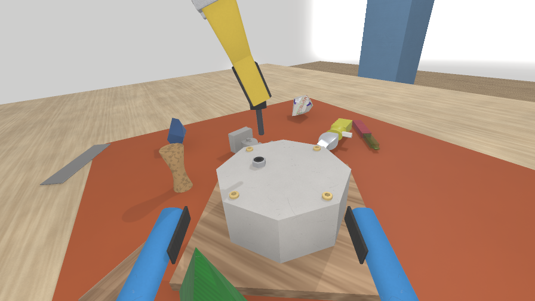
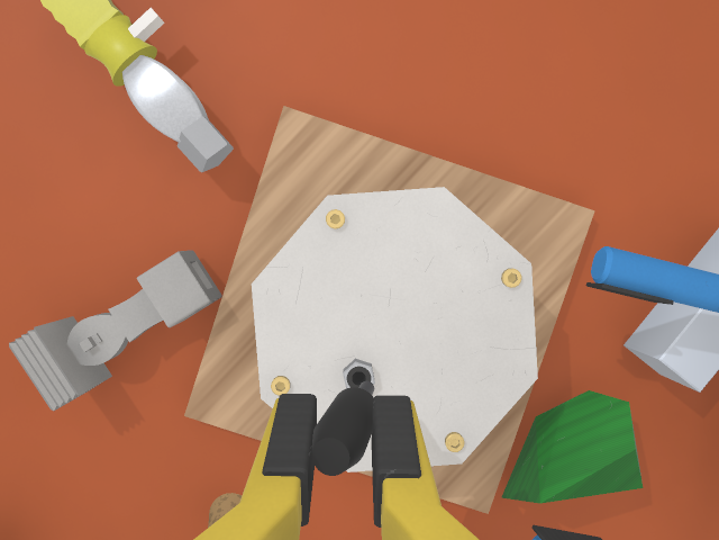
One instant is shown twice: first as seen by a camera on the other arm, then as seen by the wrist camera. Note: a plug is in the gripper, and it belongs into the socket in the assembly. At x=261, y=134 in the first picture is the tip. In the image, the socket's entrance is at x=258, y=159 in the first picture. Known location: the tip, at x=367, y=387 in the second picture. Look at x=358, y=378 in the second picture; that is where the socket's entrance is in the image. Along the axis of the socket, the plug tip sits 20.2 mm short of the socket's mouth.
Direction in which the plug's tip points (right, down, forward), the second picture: [0.17, -0.05, 0.98]
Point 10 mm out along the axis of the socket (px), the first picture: x=257, y=147
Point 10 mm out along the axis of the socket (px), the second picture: x=359, y=388
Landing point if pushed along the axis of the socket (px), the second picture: x=365, y=368
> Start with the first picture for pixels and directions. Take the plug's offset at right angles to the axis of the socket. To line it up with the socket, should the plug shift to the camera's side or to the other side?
the other side
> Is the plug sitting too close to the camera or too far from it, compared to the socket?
Too close
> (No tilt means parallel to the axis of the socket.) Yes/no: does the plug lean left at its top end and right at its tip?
yes
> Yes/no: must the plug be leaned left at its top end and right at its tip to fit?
no
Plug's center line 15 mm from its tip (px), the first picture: x=259, y=113
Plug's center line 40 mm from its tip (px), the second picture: x=334, y=450
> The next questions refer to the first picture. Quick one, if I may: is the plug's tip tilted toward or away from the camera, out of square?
Toward
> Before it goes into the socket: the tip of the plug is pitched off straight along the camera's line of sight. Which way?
Toward the lens
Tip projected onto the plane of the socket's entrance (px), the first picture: x=263, y=160
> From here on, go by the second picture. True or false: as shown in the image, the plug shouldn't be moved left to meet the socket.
False
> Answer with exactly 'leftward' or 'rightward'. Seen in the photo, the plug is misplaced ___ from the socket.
rightward
